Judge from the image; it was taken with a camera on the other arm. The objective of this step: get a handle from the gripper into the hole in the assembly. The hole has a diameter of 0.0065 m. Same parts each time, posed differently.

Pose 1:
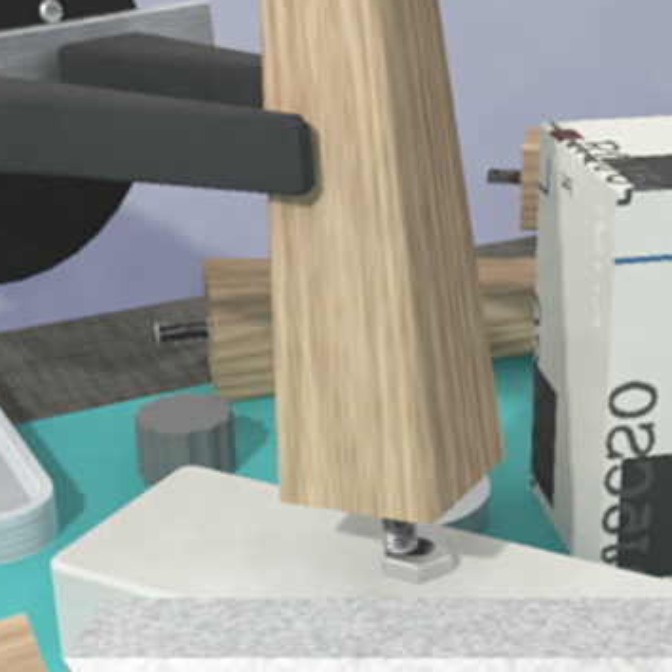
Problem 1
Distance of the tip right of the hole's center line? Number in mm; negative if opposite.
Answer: -2.7

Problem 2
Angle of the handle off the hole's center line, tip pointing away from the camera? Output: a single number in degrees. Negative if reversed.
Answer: -4

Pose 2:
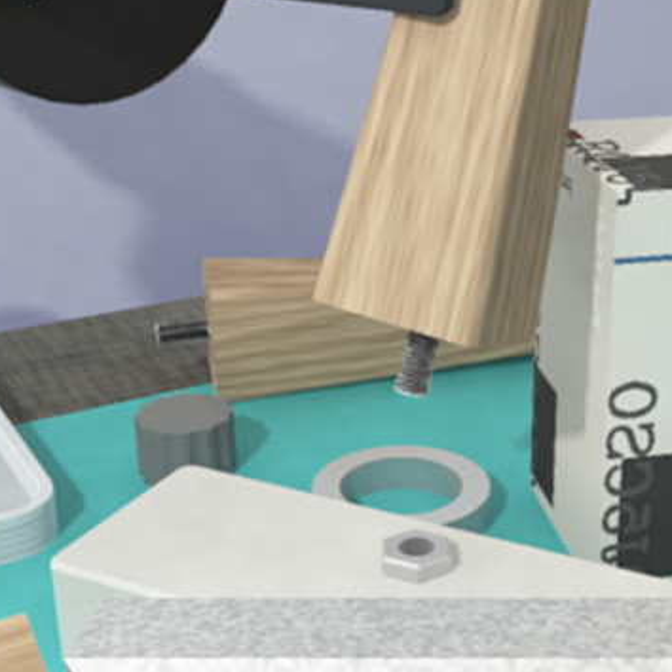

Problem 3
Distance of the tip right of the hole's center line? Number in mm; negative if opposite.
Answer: -0.8

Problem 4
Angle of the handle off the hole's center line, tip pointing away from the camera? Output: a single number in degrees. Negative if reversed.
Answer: -12

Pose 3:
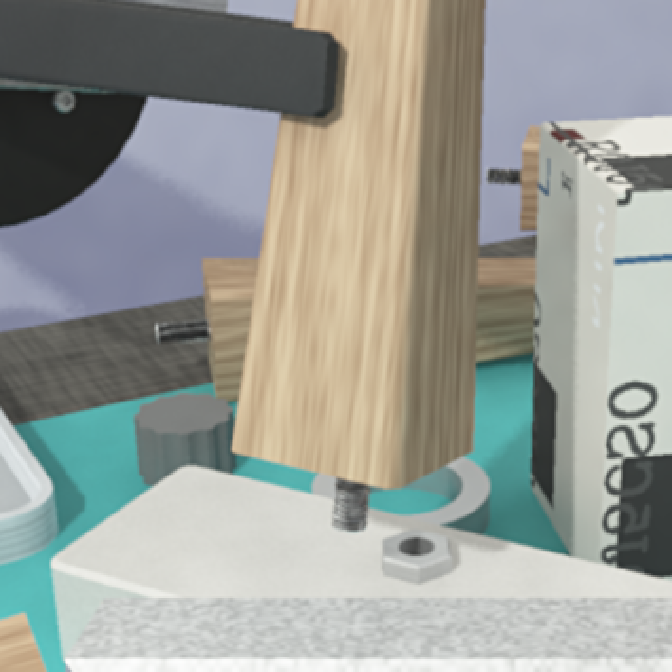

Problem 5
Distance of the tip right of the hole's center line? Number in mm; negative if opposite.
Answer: -11.4

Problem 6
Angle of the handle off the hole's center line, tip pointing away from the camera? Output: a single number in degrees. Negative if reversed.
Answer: -10

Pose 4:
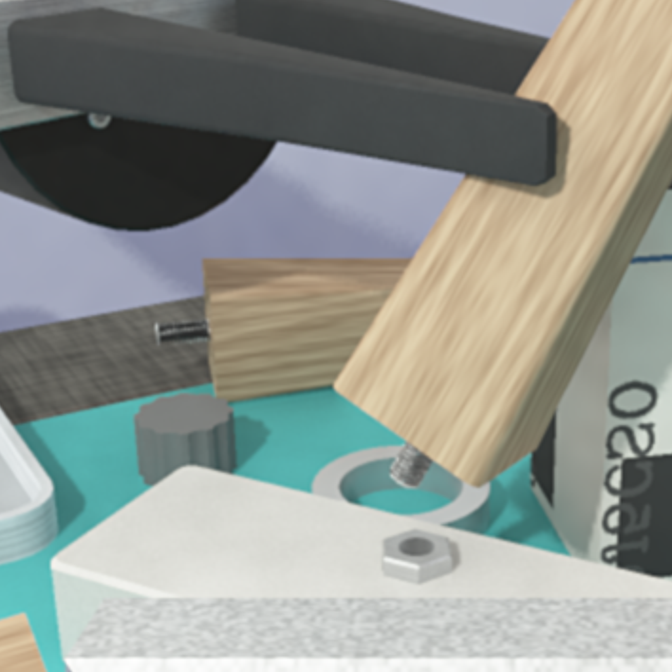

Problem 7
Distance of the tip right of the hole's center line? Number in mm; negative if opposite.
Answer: -2.1

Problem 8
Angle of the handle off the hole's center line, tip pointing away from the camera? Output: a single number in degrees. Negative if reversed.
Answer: 2

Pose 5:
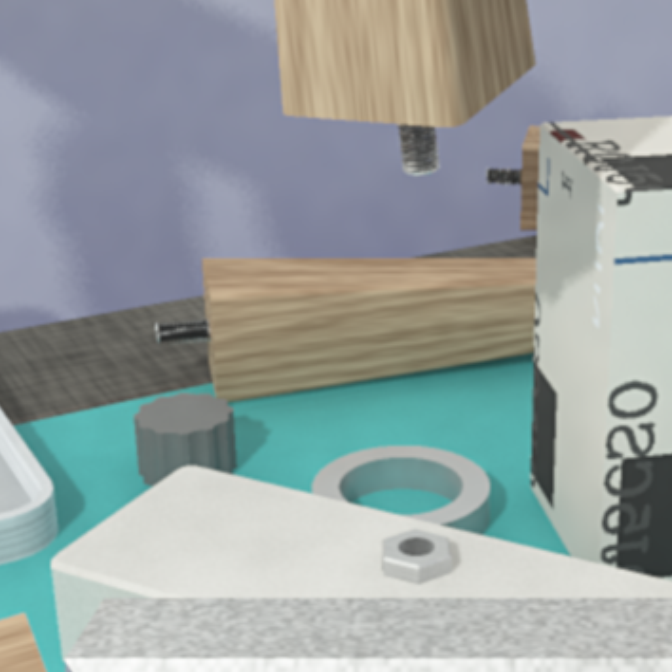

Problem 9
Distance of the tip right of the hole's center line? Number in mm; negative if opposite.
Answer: 1.2

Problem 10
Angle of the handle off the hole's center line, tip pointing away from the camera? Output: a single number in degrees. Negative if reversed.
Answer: 6

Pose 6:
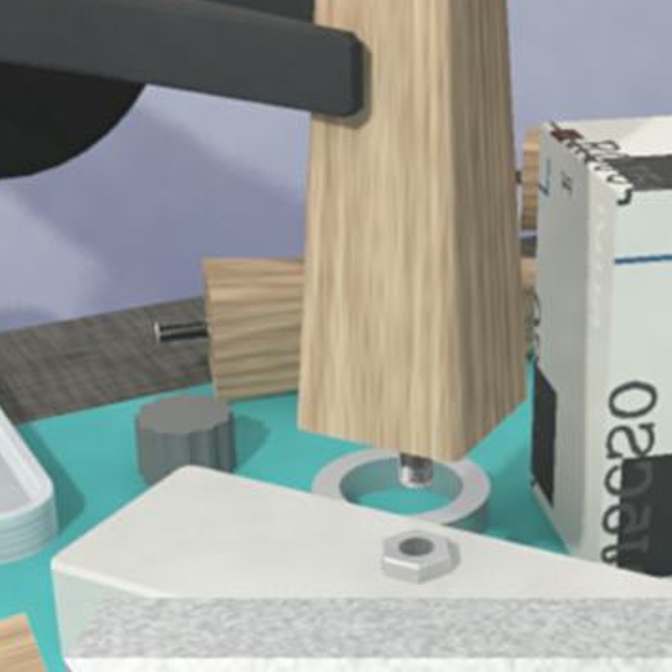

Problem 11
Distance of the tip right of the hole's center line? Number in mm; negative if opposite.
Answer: 0.0

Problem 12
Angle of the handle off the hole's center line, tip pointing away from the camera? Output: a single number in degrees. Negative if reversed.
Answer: 0
